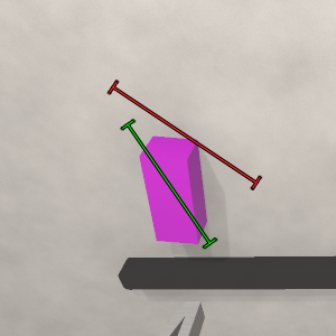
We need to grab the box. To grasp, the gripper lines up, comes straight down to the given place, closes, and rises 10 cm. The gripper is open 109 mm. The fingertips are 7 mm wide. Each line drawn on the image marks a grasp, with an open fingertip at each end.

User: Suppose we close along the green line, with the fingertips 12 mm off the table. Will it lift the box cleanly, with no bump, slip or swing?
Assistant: Yes.
